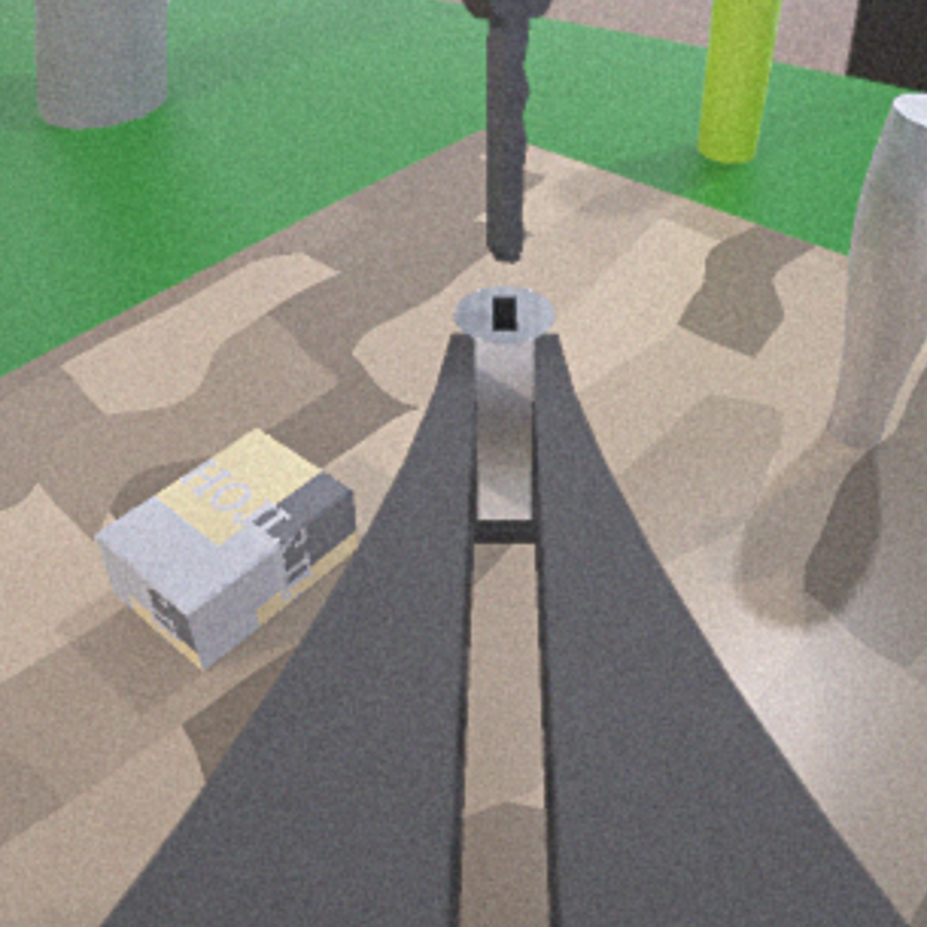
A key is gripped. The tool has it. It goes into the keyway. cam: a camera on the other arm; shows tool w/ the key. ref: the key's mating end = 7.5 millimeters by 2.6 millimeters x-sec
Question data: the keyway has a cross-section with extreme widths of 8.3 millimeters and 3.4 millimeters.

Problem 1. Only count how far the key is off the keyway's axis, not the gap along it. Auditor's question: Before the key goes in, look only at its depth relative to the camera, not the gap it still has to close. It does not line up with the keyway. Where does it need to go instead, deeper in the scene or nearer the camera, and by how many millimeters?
Nearer the camera, 3.3 mm

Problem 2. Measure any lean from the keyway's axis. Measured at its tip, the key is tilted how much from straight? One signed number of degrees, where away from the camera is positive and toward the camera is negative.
-15°
